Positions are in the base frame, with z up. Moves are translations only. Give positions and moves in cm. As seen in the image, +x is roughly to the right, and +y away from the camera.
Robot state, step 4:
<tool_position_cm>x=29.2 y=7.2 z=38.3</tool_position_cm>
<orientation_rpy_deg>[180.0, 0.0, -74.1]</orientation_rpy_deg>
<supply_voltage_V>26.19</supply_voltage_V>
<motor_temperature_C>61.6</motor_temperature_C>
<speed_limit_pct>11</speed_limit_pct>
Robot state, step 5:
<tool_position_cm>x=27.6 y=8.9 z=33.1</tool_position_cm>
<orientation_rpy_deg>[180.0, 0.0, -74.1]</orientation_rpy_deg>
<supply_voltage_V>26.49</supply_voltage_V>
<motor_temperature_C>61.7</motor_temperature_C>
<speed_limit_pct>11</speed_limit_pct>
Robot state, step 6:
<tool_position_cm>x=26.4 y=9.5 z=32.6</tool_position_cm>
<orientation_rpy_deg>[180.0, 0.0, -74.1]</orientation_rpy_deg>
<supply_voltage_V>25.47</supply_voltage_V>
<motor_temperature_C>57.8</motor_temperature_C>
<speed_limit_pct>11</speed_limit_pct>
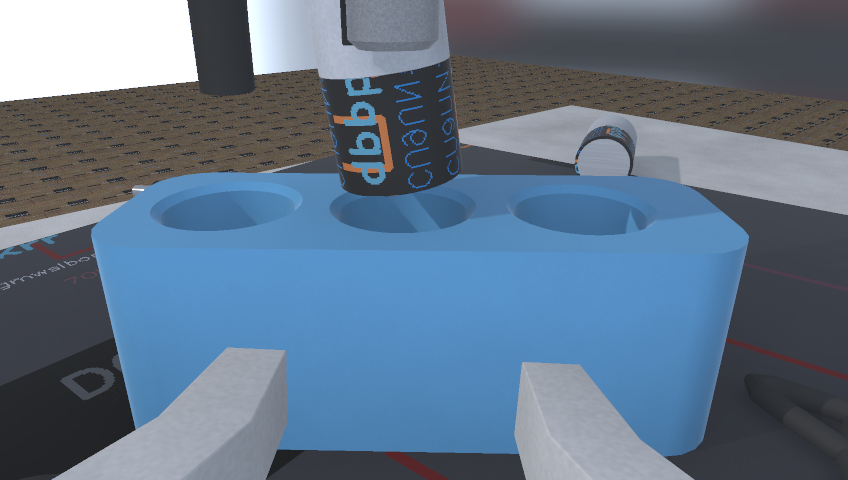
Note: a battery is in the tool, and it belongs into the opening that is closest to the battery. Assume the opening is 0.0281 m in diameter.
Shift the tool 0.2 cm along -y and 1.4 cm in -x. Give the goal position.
x=25.0 y=9.3 z=32.6
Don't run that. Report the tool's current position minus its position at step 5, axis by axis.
x=-1.2 y=0.6 z=-0.5
